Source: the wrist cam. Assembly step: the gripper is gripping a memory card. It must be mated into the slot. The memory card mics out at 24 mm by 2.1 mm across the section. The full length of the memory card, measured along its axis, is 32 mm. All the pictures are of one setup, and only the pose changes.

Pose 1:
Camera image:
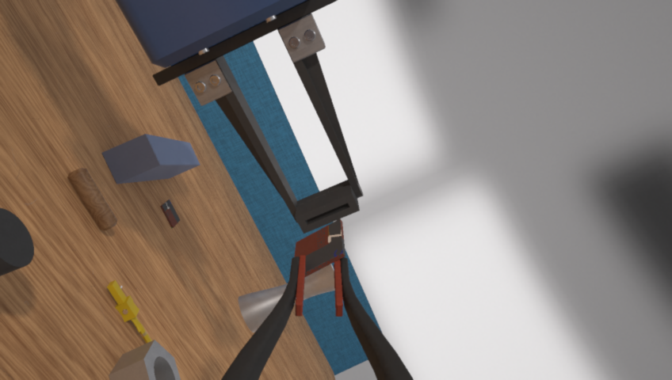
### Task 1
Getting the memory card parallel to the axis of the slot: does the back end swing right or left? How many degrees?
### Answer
0.0°
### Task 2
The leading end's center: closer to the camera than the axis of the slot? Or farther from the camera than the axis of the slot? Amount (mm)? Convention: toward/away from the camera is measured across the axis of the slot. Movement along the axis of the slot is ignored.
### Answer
Closer, 4 mm
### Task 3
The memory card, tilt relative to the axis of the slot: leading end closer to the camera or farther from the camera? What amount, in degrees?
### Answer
0.0°
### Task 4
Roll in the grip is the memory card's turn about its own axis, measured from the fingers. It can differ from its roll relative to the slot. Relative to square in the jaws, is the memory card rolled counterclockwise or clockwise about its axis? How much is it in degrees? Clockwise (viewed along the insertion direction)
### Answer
Counterclockwise, 31.7°

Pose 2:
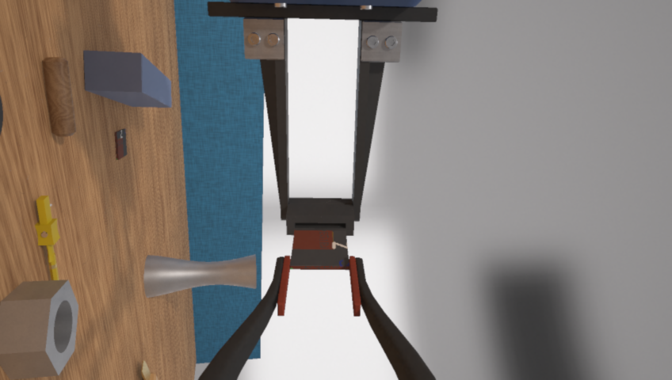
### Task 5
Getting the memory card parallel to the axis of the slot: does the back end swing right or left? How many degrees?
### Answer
0.0°
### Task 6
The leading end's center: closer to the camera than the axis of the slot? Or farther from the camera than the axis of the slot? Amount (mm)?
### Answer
0 mm
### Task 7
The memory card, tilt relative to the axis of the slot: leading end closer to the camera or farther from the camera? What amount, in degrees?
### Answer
0.0°
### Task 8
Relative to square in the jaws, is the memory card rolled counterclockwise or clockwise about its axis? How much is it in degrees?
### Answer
0.0°

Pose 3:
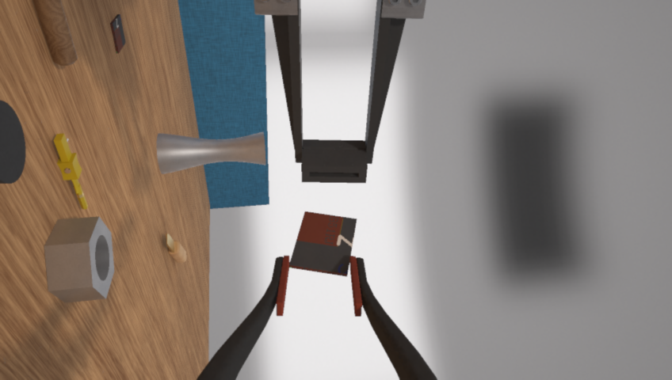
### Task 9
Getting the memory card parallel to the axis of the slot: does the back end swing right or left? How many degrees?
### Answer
Right, 9.5°
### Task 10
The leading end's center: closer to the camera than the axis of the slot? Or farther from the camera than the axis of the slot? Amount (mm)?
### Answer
Farther, 1 mm
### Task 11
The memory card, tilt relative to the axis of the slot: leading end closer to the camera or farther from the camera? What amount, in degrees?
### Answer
Farther, 0.6°
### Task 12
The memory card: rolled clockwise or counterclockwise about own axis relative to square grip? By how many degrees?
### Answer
Clockwise, 1.2°

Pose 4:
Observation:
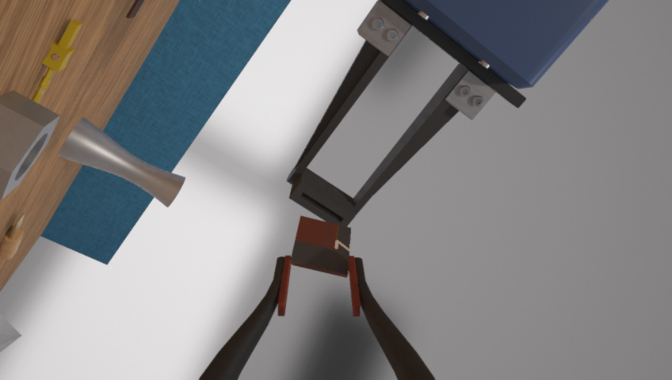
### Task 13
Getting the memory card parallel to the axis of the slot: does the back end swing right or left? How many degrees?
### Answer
Right, 3.2°
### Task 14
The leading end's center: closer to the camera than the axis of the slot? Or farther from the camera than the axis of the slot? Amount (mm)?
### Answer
Closer, 1 mm
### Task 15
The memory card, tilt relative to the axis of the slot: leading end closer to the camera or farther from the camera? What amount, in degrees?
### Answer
Closer, 8.6°
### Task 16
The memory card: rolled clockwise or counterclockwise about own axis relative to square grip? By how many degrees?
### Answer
Clockwise, 12.4°

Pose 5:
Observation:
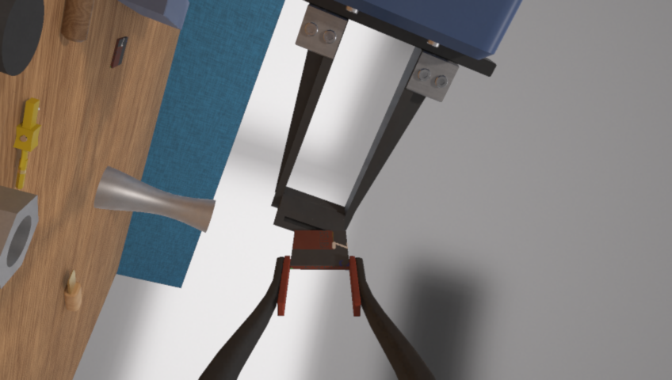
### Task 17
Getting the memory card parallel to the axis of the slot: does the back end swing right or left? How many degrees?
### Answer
Left, 2.3°
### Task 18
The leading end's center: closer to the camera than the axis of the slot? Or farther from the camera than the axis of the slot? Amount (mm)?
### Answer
Closer, 1 mm
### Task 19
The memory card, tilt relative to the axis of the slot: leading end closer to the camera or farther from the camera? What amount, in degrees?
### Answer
Farther, 5.3°
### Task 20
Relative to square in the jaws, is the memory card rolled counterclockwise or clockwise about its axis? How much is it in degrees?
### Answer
0.0°

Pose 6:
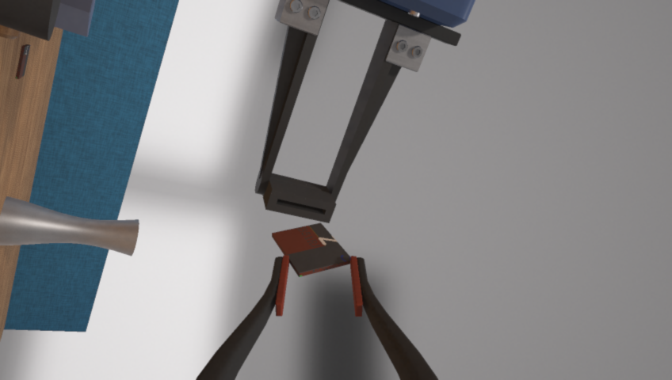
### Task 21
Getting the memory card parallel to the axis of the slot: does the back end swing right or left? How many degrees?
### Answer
Left, 11.4°
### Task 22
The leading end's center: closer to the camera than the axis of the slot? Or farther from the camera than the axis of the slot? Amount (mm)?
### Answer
Farther, 4 mm
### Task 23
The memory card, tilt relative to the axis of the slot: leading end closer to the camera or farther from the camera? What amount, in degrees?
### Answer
Closer, 6.8°
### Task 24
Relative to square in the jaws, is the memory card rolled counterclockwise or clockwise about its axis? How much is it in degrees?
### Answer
Clockwise, 1.4°

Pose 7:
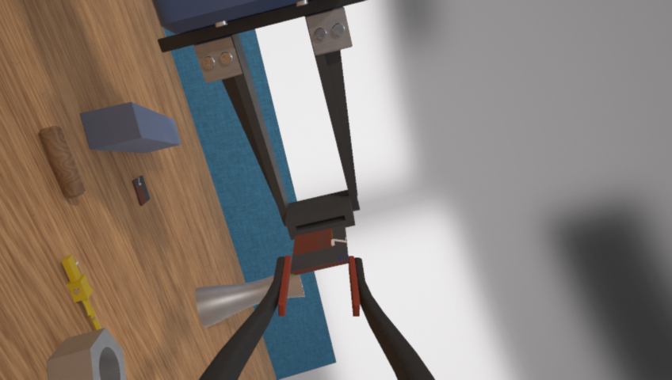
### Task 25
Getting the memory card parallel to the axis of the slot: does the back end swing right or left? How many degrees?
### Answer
0.0°
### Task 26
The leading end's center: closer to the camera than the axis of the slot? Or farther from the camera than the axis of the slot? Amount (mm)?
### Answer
0 mm
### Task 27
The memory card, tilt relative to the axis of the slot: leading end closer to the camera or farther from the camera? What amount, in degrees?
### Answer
Farther, 0.2°
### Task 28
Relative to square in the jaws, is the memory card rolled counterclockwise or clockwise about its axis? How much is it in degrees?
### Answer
Counterclockwise, 14.9°

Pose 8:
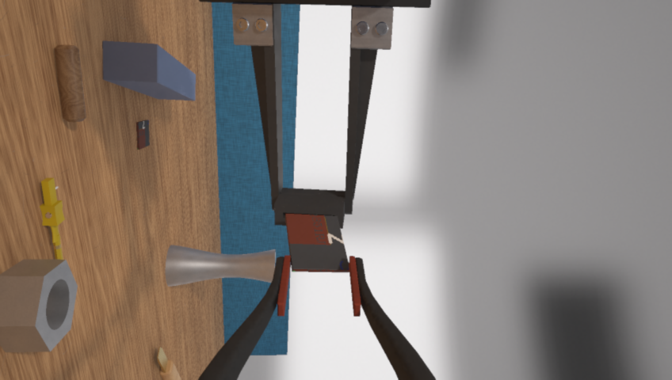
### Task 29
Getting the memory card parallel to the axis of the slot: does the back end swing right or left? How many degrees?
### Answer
Left, 18.5°
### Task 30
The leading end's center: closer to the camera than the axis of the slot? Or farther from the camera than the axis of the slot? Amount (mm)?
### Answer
Closer, 4 mm
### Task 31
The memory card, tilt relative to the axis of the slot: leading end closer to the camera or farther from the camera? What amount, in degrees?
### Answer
Closer, 16.0°
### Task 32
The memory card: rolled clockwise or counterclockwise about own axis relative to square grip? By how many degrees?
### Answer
Clockwise, 11.2°
